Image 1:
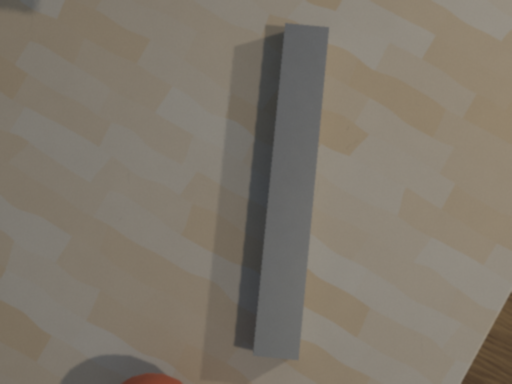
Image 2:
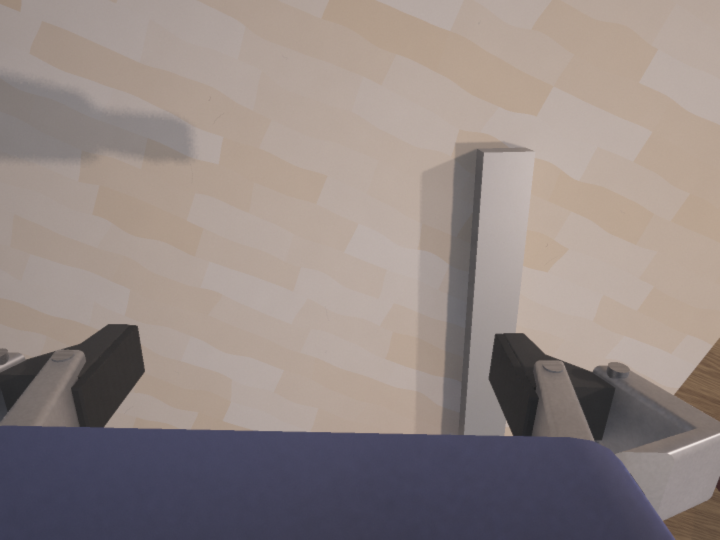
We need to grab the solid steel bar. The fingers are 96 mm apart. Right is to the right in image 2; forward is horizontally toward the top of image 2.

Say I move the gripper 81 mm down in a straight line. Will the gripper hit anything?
No.
